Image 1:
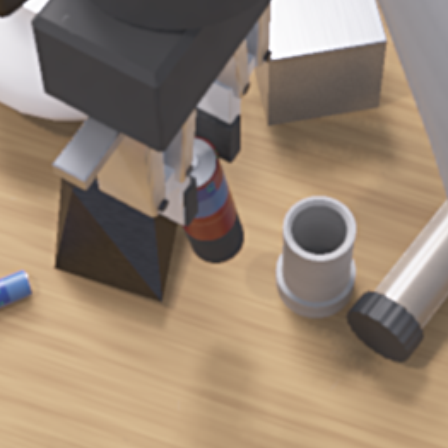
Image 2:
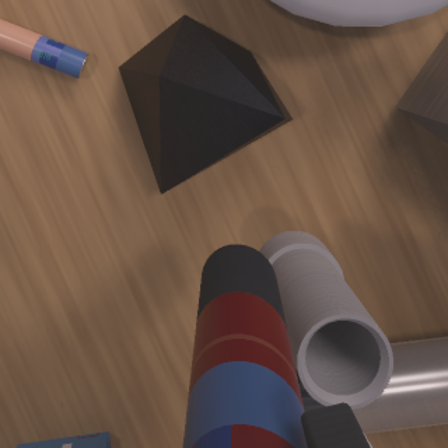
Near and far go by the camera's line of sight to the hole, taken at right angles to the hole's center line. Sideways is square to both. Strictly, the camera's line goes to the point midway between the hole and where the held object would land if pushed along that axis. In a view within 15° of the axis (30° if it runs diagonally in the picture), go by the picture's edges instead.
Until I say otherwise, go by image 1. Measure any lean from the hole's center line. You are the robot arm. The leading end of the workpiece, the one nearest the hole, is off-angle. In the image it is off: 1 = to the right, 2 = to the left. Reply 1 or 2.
1
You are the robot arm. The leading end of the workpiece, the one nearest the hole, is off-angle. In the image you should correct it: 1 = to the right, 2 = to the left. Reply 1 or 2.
2
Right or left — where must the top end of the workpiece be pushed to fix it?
It must be pushed to the right.
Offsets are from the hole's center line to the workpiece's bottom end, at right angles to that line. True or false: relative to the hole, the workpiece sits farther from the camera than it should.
False
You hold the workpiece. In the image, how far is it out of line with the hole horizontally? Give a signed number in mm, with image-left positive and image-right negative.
+39 mm
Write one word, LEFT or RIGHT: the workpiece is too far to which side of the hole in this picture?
LEFT
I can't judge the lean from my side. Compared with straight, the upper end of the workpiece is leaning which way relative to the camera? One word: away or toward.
toward
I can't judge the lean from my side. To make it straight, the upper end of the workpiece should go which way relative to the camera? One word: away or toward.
away
